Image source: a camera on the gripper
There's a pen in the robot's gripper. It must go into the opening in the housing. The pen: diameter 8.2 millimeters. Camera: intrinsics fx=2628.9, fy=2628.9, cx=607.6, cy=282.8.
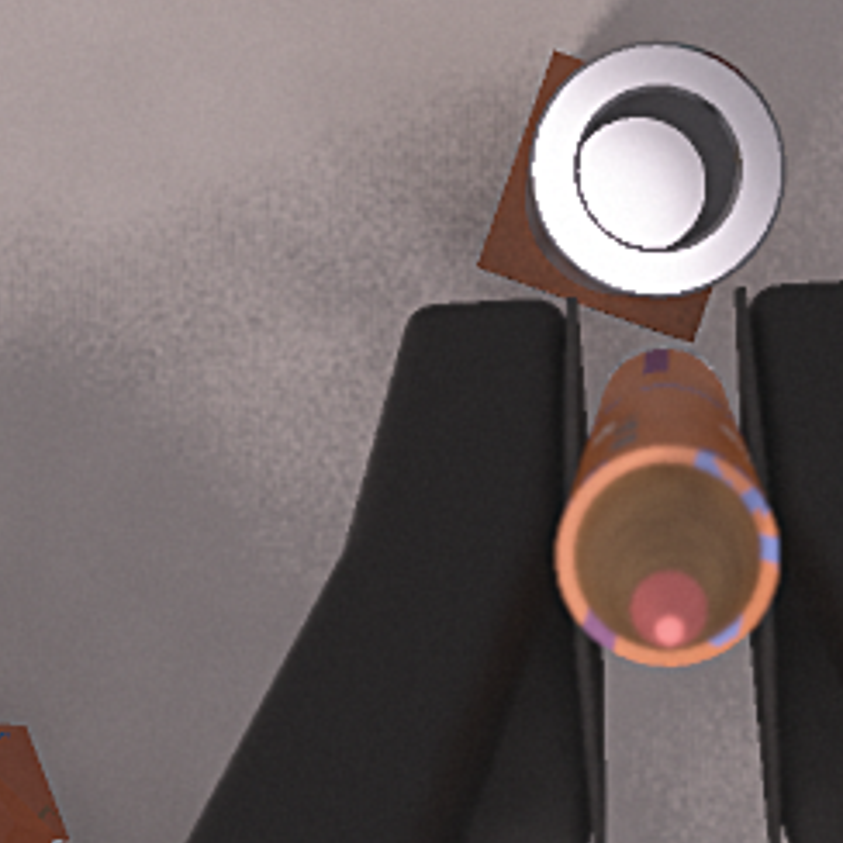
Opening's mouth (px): (658, 169)
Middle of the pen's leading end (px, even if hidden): (664, 401)
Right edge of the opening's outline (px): (736, 169)
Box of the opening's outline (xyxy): [579, 91, 735, 247]
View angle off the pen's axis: 4°
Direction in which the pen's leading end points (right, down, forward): [0.02, -0.03, 1.00]
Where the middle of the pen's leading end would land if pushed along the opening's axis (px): (654, 394)

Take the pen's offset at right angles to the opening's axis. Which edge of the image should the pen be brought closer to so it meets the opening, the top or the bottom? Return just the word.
top

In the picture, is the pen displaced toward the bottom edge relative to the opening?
Yes

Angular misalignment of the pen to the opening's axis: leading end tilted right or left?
Right

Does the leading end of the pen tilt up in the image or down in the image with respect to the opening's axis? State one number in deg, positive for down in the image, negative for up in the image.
-2

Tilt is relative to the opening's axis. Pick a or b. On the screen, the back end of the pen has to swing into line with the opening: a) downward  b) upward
b
